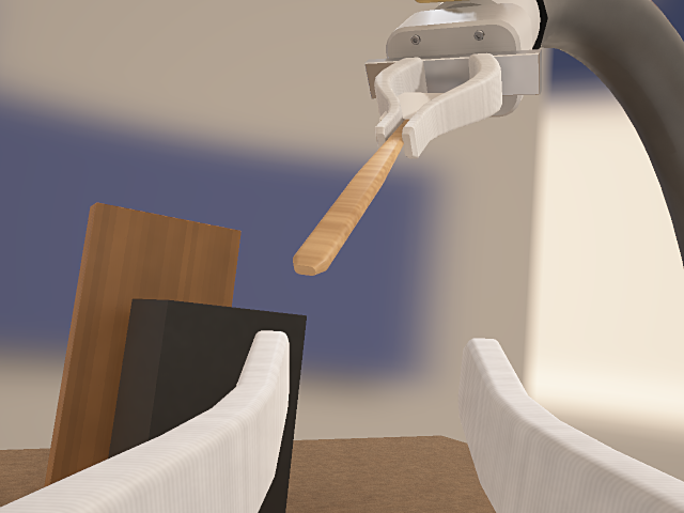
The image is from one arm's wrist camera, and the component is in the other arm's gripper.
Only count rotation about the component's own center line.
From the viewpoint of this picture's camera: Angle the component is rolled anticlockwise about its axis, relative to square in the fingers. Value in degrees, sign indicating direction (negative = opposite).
-4.2
